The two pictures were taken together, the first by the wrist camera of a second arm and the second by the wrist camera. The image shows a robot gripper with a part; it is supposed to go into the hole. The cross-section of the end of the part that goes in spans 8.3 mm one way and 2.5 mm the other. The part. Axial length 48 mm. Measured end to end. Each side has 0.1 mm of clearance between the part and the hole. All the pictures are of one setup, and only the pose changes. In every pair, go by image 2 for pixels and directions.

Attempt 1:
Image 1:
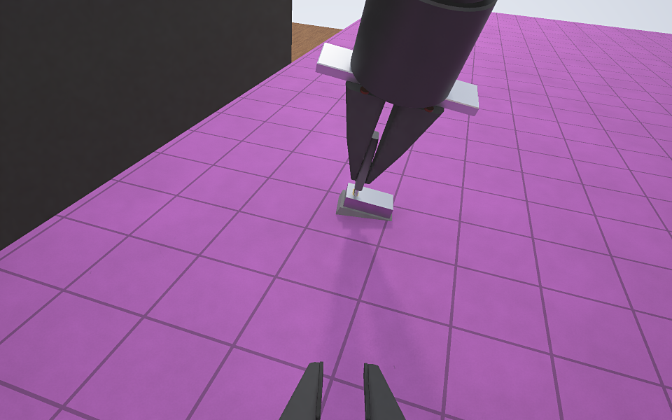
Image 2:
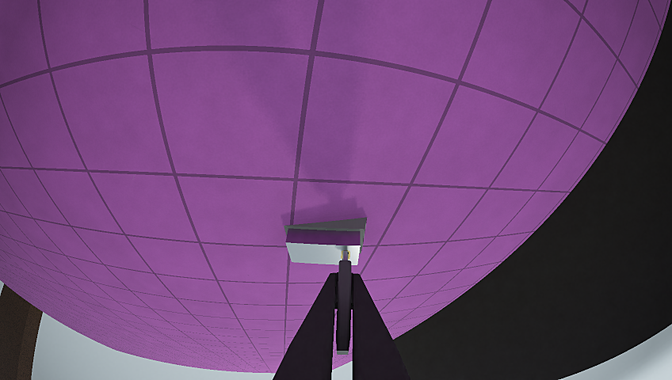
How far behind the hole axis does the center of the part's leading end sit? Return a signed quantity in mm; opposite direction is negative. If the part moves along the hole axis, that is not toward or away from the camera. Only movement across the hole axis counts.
-1.9

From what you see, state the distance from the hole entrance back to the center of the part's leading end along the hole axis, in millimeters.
0.6 mm

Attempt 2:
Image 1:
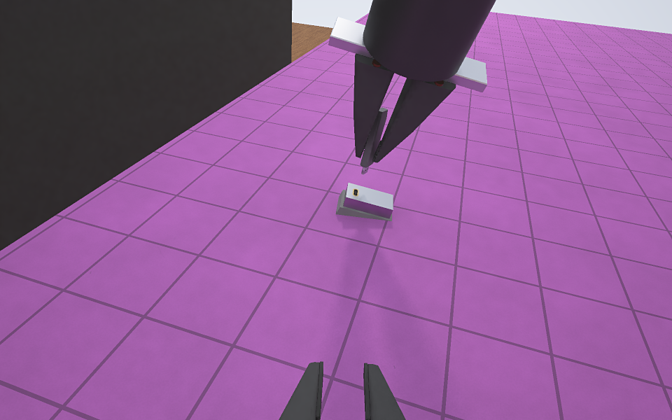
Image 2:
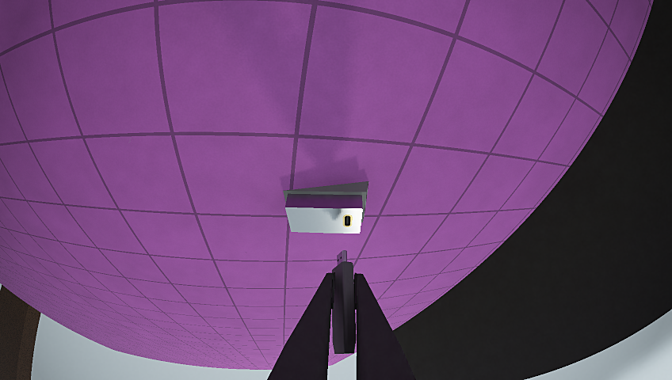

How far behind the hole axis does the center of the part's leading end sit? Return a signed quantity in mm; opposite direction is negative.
10.7

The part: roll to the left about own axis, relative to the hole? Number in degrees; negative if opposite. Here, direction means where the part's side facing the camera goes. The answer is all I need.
-23.4

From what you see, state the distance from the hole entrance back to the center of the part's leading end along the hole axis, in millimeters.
11.8 mm

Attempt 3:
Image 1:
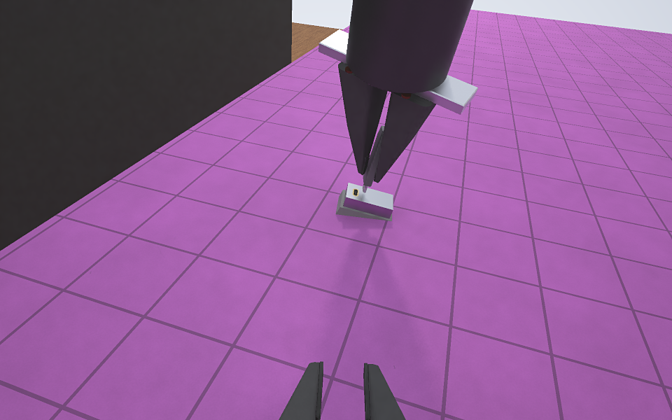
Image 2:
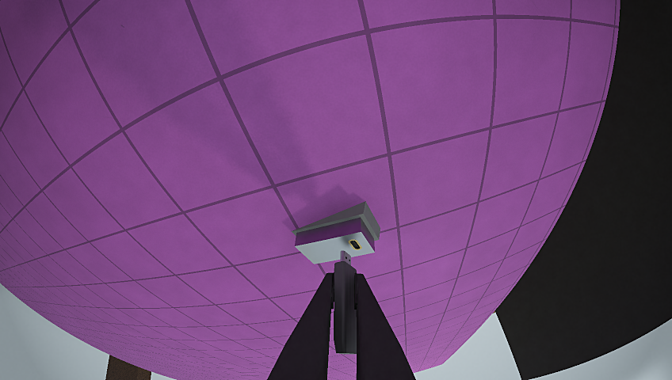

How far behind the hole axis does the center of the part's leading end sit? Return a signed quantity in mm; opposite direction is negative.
2.7

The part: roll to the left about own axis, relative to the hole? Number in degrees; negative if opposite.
4.9

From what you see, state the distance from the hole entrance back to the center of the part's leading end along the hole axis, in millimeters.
3.4 mm

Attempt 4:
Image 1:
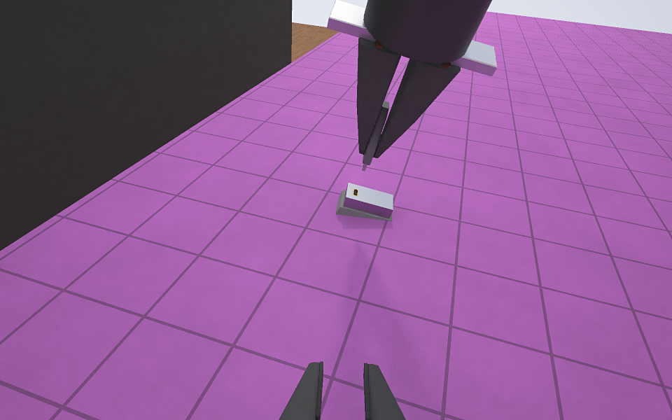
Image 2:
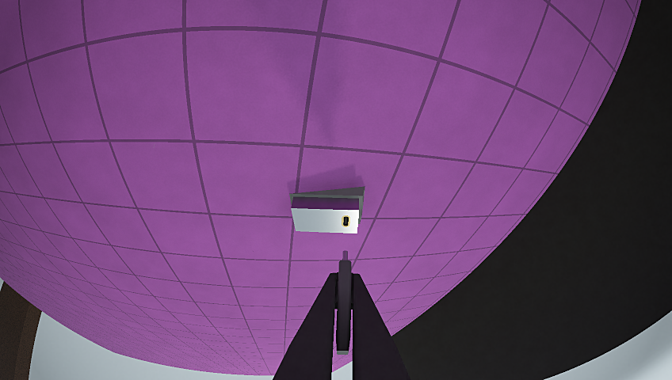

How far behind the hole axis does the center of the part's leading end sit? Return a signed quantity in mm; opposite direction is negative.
0.0

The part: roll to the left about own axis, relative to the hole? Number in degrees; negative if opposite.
0.0

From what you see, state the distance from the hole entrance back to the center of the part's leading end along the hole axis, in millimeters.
20.9 mm

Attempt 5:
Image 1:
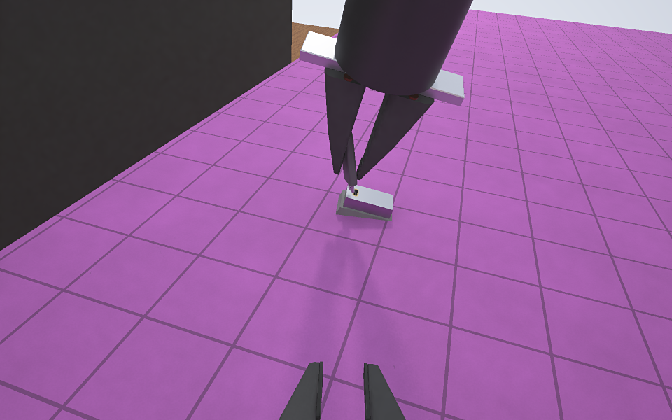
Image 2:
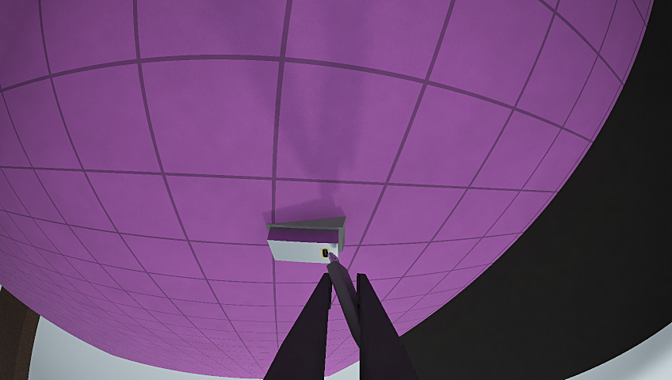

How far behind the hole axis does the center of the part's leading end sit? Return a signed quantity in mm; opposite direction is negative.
-4.7

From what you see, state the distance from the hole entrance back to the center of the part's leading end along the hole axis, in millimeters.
3.9 mm
